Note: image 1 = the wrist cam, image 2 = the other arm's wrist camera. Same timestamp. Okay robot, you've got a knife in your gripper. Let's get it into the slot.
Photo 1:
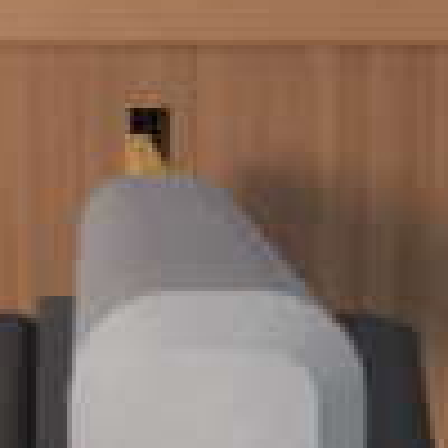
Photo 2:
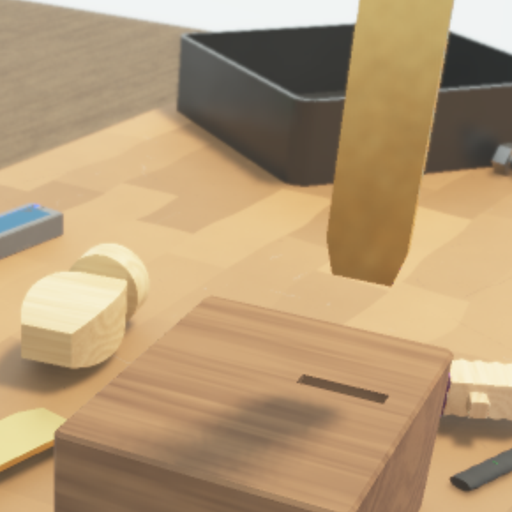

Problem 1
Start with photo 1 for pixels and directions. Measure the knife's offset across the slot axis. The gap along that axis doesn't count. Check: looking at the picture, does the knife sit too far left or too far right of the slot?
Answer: Too far left

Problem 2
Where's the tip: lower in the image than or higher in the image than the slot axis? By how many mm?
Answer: lower, 0.1 mm

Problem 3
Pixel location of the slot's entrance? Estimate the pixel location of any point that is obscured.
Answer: (150, 192)

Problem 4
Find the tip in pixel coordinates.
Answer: (135, 212)

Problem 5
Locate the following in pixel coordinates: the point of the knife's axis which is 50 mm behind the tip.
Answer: (150, 270)

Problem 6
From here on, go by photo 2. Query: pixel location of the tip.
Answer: (361, 279)

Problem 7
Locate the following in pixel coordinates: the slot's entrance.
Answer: (342, 388)

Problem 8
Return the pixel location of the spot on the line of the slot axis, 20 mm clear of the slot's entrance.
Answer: (355, 306)

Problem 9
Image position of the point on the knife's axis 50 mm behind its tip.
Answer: (401, 32)

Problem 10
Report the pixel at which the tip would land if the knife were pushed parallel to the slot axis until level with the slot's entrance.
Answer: (345, 384)

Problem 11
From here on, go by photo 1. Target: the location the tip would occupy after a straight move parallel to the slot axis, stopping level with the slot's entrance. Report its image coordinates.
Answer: (130, 193)
